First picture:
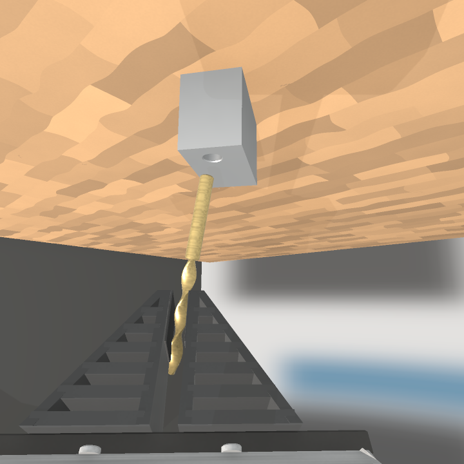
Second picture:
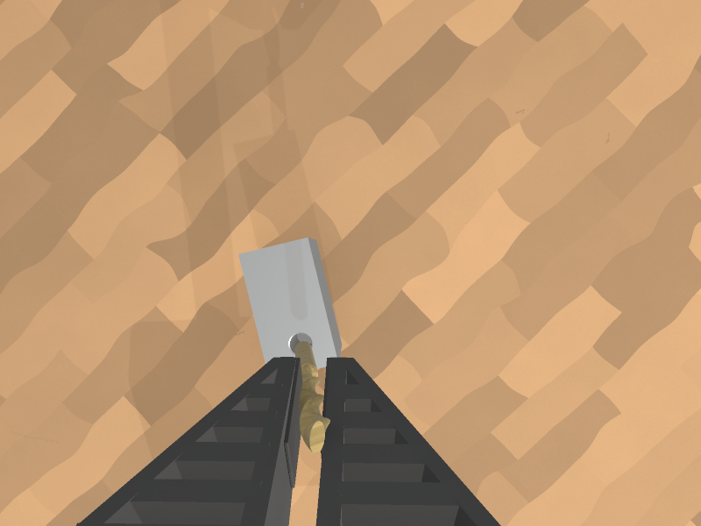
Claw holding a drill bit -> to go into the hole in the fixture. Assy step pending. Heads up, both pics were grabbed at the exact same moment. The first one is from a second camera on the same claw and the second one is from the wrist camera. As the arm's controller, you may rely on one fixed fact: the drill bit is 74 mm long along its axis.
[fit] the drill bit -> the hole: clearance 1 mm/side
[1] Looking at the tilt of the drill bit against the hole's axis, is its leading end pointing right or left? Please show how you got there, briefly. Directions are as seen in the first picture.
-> Leading end at (207, 176)
50 mm back along its center line: (183, 304)
If it were straight, that would be at (204, 306)
The difference has a component of 20.9 px left
At about 2.76 px/mm, that's 20.9 / 2.76 = 7.6 mm
Its rear end leans asin(7.6 / 50) = 9° that way, so its leading end points right
=> right
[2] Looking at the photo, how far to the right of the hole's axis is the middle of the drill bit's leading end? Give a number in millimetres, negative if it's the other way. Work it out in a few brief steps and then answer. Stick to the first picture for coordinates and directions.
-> Leading end at (207, 176), hole at (212, 158)
Gap along the axis ≈ 7.6 mm
Pushed straight in, it lands at (207, 158)
Its miss has a component of 4.8 px left
Scale that way ≈ 2.53 px/mm
Offset = 4.8 / 2.53 = 1.9 mm
=> -1.9
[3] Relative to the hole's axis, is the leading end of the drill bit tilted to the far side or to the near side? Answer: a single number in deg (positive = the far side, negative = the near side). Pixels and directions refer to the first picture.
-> -1
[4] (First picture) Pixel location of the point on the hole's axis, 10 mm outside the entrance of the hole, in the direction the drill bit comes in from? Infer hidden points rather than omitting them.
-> (212, 182)
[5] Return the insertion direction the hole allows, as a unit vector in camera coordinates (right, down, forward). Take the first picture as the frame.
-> [0.01, -0.98, 0.20]
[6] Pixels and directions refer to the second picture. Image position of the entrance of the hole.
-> (300, 344)
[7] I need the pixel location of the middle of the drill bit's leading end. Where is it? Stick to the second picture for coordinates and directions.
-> (303, 349)
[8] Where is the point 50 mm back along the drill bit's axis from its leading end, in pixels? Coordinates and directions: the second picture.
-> (310, 394)
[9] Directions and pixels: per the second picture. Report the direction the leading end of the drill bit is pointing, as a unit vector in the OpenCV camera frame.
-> [-0.14, 0.00, 0.99]
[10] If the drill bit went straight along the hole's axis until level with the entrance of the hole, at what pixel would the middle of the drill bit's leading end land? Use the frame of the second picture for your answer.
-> (306, 344)
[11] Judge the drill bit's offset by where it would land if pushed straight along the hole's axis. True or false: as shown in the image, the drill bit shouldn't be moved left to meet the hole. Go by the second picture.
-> False
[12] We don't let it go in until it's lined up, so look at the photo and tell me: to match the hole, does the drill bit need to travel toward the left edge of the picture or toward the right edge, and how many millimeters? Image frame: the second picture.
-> Toward the left edge, 1.9 mm
